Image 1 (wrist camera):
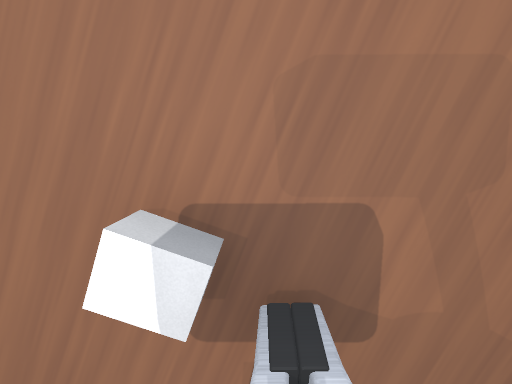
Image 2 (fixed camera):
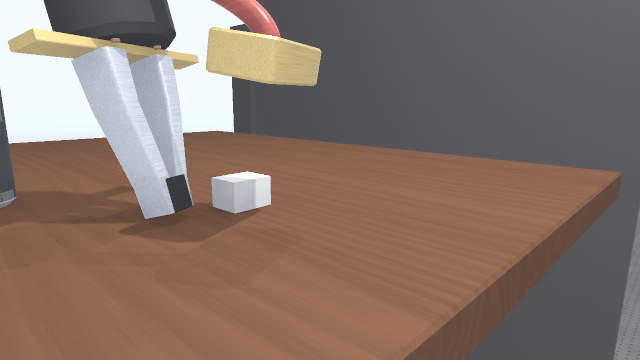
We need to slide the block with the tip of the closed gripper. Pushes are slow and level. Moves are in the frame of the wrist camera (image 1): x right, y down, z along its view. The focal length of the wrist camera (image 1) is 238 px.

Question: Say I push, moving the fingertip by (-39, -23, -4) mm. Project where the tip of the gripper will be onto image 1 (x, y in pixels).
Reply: (187, 269)

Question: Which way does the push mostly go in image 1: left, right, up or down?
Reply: left

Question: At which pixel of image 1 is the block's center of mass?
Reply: (161, 269)

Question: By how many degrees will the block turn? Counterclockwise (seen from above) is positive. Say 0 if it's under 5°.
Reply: 0

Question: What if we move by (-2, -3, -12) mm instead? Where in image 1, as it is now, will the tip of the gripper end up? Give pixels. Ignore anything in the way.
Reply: (286, 336)
